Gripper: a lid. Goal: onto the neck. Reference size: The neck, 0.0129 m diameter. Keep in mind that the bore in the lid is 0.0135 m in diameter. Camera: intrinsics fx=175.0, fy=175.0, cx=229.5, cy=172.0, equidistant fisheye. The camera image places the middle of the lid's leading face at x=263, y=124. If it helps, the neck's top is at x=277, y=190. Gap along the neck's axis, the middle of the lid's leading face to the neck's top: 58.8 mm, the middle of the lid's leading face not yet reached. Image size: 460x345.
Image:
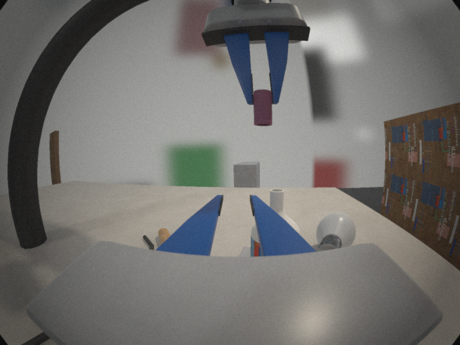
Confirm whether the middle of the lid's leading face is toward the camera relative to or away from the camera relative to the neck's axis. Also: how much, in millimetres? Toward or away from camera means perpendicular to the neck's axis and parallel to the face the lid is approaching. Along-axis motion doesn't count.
Unclear from this view: somewhere between 3.0 mm toward and 15.0 mm away. I'd look again from closer, or from another side.

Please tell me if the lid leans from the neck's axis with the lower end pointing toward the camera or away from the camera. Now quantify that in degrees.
1.1 deg away

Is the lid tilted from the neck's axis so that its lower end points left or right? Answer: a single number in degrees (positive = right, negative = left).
-2.3

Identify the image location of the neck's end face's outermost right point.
x=284, y=190

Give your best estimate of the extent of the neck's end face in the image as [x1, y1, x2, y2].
[270, 188, 284, 191]

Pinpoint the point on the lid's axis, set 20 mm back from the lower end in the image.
x=262, y=103

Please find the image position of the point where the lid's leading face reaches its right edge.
x=272, y=125

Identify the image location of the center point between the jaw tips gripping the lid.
x=263, y=103

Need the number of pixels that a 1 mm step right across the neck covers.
1.1

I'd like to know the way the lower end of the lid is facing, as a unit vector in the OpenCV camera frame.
[-0.01, 0.99, 0.13]

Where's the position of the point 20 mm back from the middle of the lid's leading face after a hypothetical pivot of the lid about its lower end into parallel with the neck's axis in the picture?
x=261, y=103

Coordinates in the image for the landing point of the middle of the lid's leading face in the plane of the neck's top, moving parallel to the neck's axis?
x=264, y=189

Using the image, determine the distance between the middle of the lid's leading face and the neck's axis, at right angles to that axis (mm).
12.5
